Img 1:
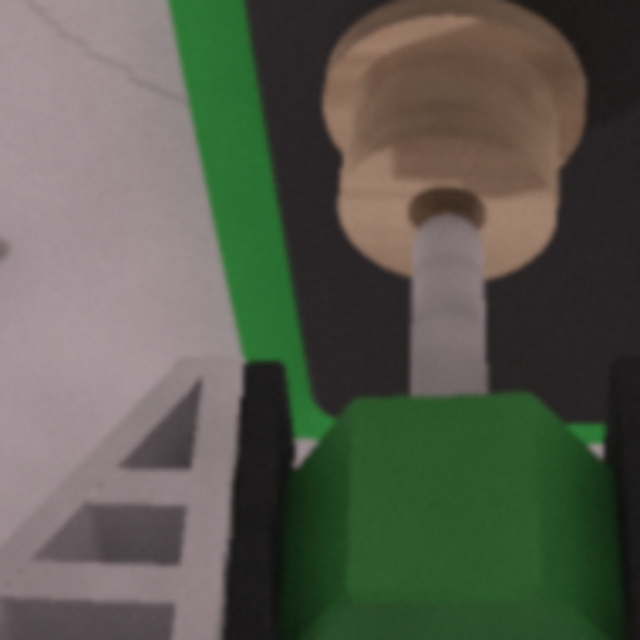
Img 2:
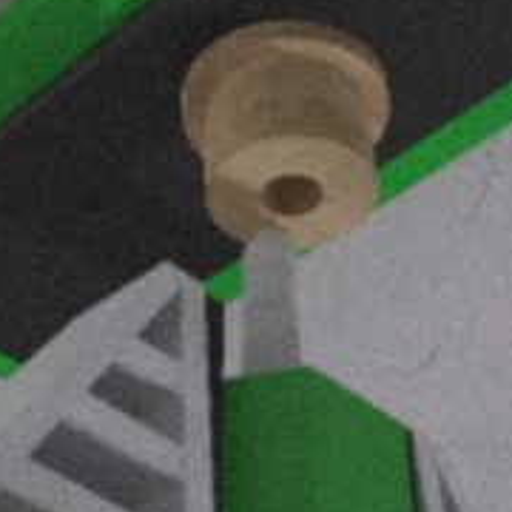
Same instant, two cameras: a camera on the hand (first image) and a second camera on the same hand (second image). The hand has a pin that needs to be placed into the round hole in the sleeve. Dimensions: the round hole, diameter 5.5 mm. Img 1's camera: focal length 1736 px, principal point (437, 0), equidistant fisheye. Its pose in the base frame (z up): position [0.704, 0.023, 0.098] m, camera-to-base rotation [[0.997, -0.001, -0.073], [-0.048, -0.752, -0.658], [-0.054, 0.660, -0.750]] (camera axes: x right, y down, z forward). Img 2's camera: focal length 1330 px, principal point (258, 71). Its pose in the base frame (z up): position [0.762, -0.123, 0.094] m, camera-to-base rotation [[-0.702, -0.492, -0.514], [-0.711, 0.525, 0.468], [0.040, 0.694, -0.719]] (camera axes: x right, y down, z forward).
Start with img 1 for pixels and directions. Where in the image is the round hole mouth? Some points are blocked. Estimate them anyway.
(447, 213)
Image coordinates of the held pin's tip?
(447, 223)
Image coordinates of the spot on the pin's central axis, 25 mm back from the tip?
(450, 551)
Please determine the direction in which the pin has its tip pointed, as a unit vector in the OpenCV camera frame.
[0.00, -0.66, 0.75]
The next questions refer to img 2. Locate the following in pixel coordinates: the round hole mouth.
(292, 195)
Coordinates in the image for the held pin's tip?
(270, 237)
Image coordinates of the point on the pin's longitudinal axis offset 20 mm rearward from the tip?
(272, 442)
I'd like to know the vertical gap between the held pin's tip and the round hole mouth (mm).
3.2 mm
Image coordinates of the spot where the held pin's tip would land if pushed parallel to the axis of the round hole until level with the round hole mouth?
(268, 208)
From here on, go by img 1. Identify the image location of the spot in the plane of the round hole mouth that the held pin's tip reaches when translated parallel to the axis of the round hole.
(449, 187)
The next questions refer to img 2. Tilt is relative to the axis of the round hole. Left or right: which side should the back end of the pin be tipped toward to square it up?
Right
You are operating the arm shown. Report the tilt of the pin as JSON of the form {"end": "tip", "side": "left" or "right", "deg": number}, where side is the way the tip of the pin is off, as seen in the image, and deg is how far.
{"end": "tip", "side": "right", "deg": 1.9}
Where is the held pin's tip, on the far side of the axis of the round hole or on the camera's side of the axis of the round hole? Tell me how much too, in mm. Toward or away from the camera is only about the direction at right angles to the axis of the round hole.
Far side, 1.5 mm
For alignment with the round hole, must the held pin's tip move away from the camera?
No
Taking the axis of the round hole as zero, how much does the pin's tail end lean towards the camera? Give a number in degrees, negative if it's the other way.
+2.7
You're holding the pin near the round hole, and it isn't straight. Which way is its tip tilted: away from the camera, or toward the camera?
away
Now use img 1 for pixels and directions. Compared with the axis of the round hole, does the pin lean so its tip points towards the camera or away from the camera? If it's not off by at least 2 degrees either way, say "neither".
neither
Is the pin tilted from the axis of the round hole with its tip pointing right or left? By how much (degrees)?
Left, 3.3 degrees
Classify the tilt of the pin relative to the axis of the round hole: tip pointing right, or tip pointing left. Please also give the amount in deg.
Left, 3.3 degrees
